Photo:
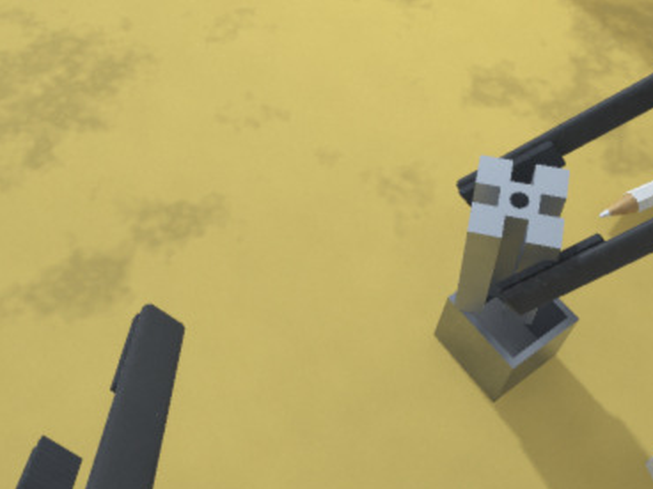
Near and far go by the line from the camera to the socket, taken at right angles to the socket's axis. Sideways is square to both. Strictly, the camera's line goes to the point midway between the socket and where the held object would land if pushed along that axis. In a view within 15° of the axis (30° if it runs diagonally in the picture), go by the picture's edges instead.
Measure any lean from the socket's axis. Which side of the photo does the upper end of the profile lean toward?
The left.

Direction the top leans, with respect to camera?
Toward the camera.

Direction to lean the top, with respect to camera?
Away from the camera.

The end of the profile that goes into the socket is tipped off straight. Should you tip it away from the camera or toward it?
toward

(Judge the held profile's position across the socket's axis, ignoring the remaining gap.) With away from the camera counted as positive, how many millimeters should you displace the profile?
-3 mm

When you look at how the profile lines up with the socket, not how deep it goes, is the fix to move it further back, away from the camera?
No

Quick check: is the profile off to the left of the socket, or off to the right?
It's off to the left.

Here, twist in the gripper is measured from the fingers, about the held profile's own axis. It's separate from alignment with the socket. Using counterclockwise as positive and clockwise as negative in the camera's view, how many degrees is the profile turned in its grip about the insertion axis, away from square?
-26°

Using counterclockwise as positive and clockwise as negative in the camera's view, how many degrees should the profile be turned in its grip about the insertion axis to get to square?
+26°
